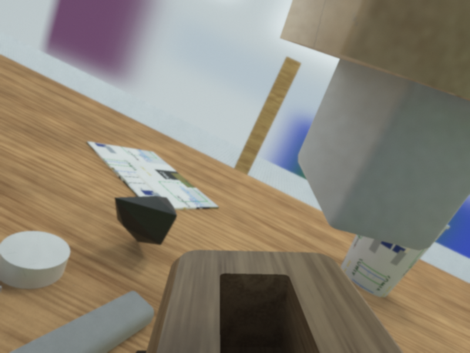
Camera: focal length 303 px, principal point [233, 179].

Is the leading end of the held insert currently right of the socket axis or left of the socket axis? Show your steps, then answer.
Tip at [349, 198], socket at [261, 309]
Gap along the axis ≈ 20.3 mm
Pushed straight in, it lands at [332, 310]
Its miss has a component of 71.0 px right
Scale that way ≈ 6.07 px/mm
Offset = 71.0 / 6.07 = 11.7 mm
Answer: right

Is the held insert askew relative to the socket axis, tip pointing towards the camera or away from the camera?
away

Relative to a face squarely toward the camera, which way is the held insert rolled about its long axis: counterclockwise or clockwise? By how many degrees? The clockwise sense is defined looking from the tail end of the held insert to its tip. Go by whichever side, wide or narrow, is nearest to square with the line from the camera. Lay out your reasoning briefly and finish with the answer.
Across its tip, its midline runs from [310, 187] to [386, 208]
Square to the camera, that would run from [310, 178] to [391, 219]
So it's rolled about 31° counterclockwise
Answer: 31 degrees counterclockwise

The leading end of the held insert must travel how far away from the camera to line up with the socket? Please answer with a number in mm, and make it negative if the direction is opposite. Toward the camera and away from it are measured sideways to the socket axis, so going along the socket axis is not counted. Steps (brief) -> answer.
Tip at [349, 198], socket at [261, 309]
Gap along the axis ≈ 20.3 mm
Pushed straight in, it lands at [332, 310]
Its miss has a component of 14.0 px away from the camera
Scale that way ≈ 3.71 px/mm
Offset = 14.0 / 3.71 = 3.8 mm
Answer: -3.8

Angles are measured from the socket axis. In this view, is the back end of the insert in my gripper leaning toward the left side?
No

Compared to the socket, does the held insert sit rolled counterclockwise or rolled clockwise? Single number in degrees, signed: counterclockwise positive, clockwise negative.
0
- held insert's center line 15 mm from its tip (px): [400, 105]
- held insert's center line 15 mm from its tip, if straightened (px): [364, 98]
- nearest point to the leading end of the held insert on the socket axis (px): [271, 195]
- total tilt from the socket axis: 19 degrees
